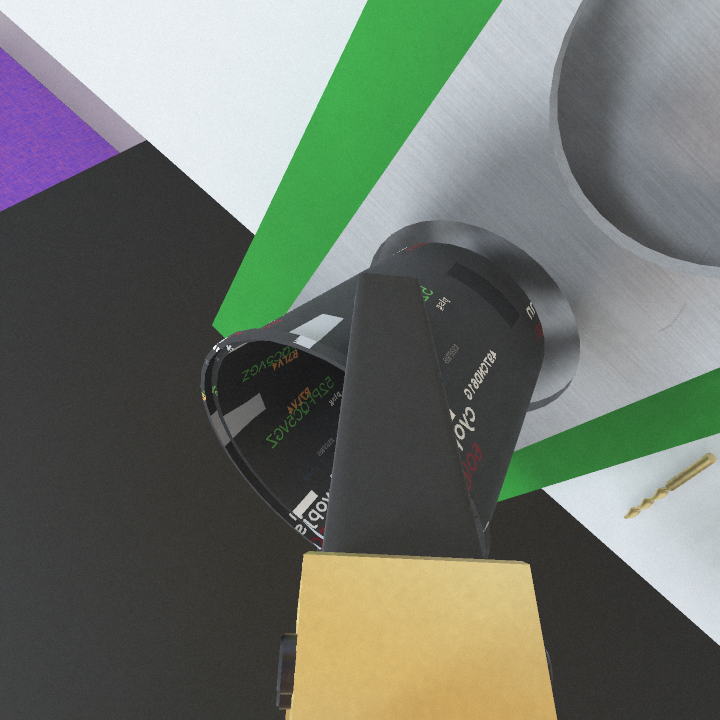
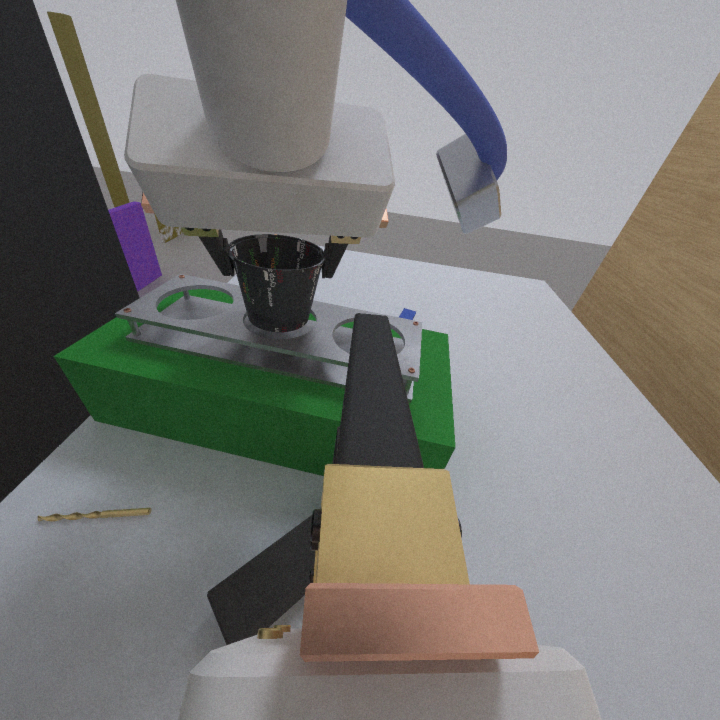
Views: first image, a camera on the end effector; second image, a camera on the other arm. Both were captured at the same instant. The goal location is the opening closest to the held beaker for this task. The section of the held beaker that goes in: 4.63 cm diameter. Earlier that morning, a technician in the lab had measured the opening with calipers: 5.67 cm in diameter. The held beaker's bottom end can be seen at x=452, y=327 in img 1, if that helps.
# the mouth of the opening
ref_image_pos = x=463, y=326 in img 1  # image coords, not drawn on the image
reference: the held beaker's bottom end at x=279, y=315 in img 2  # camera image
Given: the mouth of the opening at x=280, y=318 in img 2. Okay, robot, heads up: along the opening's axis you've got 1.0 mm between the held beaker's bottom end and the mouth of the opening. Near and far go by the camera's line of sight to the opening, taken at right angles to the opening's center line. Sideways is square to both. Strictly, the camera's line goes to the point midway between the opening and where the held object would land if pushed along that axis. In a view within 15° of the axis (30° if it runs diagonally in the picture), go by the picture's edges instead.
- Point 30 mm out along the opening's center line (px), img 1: x=400, y=405
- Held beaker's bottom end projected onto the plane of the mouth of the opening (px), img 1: x=454, y=325

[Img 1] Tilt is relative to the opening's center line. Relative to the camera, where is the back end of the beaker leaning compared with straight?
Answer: Toward the camera

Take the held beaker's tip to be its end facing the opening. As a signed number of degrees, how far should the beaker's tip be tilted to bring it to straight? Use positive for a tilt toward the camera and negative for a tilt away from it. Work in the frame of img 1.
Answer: +2.1°

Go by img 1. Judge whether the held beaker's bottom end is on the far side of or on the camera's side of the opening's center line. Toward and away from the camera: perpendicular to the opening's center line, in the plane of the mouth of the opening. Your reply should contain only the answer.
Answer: Far side

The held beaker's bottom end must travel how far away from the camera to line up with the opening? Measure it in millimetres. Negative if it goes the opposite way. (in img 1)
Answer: -1.8
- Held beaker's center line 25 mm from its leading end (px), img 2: x=278, y=286

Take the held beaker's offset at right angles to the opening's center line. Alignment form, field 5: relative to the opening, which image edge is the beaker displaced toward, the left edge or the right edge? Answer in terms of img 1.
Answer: Left edge

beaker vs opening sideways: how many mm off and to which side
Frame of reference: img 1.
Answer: 1.7 mm, left
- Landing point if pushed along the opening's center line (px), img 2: x=279, y=316
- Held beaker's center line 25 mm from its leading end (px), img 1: x=401, y=389

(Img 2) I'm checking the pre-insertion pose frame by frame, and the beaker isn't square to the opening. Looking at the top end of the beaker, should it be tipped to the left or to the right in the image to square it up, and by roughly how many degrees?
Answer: To the left, about 2.1°

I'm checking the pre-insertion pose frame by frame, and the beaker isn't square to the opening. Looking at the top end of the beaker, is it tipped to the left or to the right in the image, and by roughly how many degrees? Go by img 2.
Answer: To the right, about 2.1°
